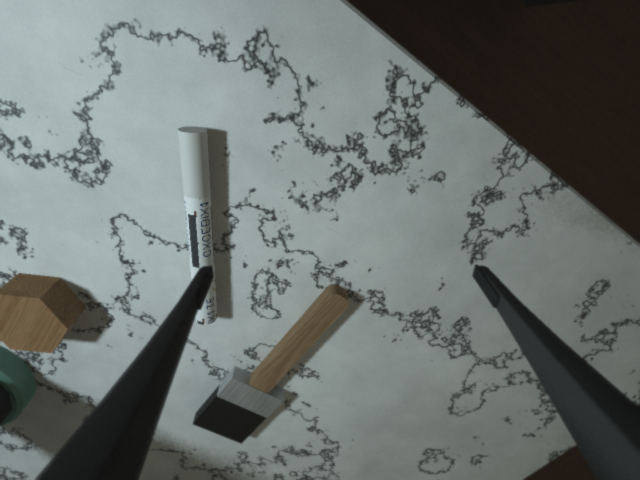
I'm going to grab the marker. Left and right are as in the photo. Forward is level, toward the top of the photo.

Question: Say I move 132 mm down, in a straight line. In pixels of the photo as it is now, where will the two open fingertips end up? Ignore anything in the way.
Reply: (262, 148) and (390, 149)

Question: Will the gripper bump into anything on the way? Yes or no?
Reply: No
